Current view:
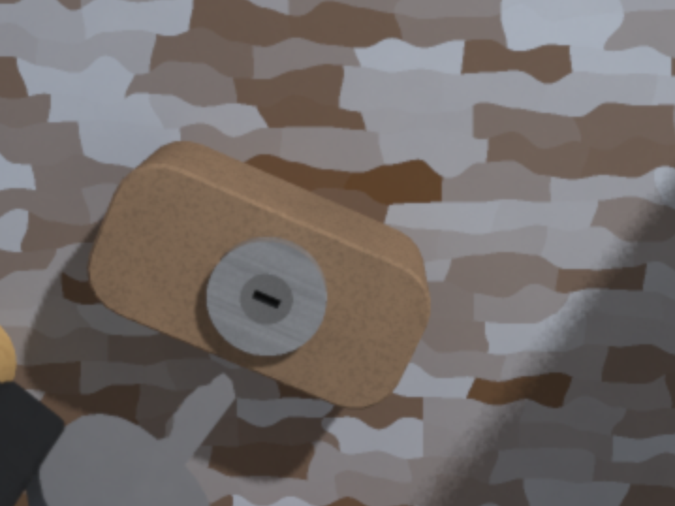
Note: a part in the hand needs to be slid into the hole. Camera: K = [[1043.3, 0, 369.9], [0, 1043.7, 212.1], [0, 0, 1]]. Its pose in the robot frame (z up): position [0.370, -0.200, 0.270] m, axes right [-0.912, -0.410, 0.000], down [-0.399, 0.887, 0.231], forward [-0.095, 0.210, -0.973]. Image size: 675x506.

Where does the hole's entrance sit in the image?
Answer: [266, 299]

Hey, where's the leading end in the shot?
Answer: [223, 380]

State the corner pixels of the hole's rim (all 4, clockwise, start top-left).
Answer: [255, 289], [281, 300], [277, 309], [251, 298]

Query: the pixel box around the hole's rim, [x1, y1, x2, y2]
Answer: [251, 289, 281, 309]

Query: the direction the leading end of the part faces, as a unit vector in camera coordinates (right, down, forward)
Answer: [0.21, -0.28, 0.94]

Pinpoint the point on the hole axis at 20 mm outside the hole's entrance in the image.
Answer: [257, 328]

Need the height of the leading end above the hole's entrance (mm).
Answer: 69.9 mm

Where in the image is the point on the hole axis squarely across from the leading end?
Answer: [225, 429]

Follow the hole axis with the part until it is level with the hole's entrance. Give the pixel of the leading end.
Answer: [265, 263]

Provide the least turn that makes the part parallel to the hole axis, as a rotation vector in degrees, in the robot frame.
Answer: [8, -10, 0]

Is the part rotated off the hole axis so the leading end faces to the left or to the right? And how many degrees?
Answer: right, 11°

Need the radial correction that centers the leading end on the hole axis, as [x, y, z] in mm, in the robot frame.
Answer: [-3.7, 7.9, 0.0]

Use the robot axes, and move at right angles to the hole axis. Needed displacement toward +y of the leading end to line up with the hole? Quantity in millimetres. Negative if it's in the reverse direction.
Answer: 7.9

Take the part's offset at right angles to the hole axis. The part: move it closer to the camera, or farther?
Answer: Farther

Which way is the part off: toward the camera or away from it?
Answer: Toward the camera, 8.2 mm.

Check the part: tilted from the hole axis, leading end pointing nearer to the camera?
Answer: yes

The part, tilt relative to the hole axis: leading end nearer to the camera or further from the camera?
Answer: nearer

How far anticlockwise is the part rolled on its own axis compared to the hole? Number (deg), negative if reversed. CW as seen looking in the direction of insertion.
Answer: -18

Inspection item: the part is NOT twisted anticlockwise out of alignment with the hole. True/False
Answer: True
